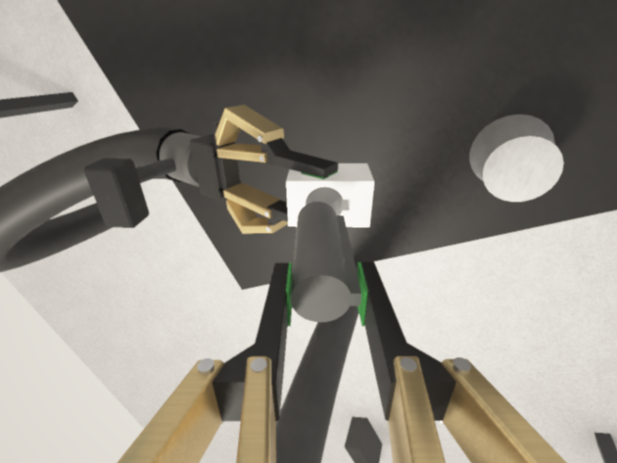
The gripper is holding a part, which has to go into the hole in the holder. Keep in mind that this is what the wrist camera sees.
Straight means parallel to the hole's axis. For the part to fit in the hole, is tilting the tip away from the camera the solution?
No
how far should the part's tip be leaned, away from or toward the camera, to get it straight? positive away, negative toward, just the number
-2°
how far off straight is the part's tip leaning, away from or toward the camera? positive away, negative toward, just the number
+2°
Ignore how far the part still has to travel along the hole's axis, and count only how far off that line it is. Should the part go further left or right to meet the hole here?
right
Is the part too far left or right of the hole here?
left
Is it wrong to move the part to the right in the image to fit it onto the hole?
No
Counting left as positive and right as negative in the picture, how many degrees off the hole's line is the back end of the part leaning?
-2°
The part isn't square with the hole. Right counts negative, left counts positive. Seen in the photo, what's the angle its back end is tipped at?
-2°
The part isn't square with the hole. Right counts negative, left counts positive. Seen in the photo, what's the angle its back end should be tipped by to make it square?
2°
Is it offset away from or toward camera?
Toward
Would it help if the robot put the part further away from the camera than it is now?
Yes
